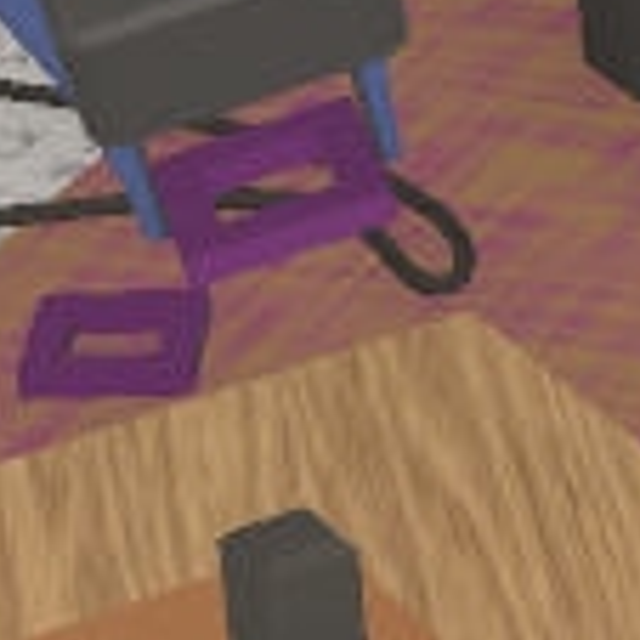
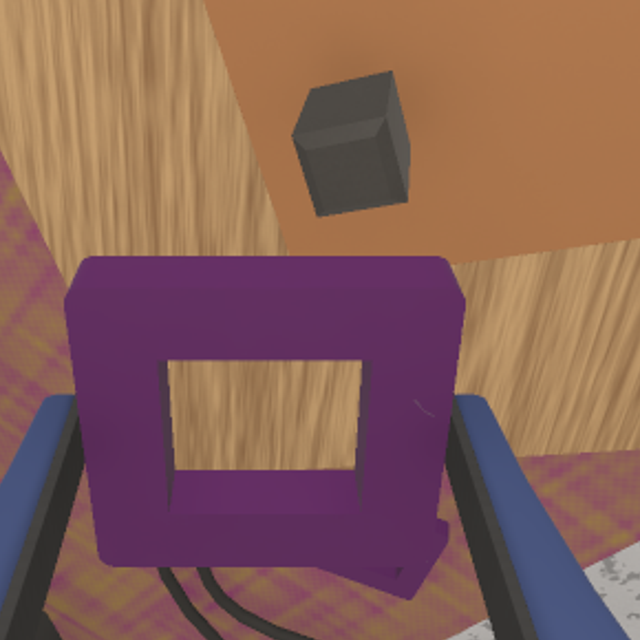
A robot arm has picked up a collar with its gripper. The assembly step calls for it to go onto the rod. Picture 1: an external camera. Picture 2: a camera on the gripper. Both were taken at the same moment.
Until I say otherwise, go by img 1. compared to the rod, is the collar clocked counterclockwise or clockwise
clockwise
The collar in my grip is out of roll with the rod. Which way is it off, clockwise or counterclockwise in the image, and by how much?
Clockwise, by 17°.
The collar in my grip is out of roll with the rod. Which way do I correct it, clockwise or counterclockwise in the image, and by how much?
Counterclockwise, by 17°.
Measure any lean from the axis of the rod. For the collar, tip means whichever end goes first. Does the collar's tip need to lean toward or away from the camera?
It needs to lean toward the camera.
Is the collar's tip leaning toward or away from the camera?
It's leaning away from the camera.
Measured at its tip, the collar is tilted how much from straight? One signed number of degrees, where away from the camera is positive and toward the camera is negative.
+4°
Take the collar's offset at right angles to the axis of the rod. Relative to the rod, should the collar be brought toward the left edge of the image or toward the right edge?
It should be brought toward the left edge.
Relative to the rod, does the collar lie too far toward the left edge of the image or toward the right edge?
It lies too far toward the right edge.
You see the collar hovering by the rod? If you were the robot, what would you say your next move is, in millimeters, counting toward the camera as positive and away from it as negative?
-4.5 mm
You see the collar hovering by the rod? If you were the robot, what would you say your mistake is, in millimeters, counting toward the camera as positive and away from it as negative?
+4.5 mm
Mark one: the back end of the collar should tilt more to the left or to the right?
right
